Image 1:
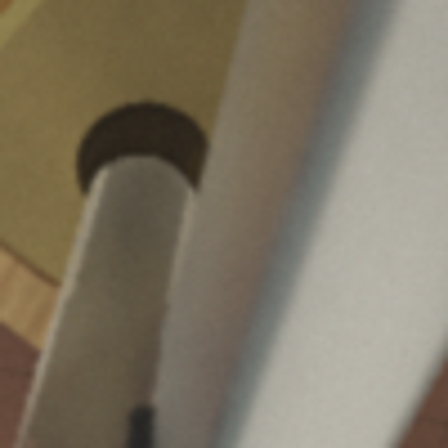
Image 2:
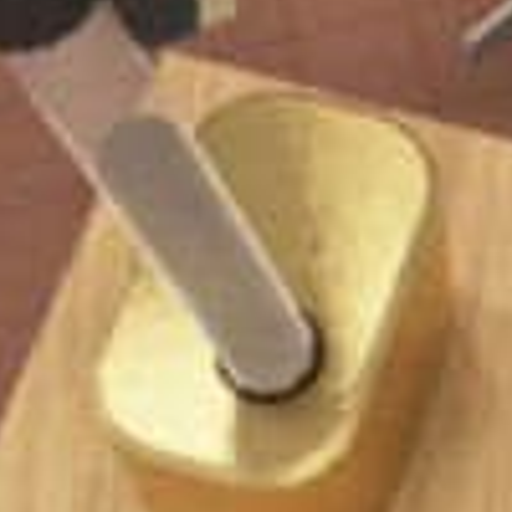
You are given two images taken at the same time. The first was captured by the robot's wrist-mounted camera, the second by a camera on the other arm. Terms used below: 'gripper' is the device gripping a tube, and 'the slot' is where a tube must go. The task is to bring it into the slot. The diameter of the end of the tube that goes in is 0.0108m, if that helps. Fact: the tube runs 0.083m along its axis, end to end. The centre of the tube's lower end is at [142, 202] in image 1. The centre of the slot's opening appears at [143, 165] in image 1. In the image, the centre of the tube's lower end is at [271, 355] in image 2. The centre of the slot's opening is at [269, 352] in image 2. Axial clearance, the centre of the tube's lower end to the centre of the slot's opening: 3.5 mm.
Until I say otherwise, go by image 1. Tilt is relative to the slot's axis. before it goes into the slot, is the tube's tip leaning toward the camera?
no
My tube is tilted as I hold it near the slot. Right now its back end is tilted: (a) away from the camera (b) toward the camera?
b
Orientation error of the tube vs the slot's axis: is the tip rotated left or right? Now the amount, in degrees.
right, 8°
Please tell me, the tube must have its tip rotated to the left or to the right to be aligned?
To the left.
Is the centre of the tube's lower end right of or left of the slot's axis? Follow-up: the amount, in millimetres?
left, 0.4 mm
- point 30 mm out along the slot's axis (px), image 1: [157, 316]
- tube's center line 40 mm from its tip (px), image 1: [94, 401]
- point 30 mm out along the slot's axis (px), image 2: [232, 225]
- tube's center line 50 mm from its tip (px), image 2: [126, 133]
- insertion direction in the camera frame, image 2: [-0.01, 0.35, 0.94]
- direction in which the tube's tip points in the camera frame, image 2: [0.14, 0.33, 0.93]
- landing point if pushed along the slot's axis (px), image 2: [275, 368]
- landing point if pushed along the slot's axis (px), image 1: [141, 186]
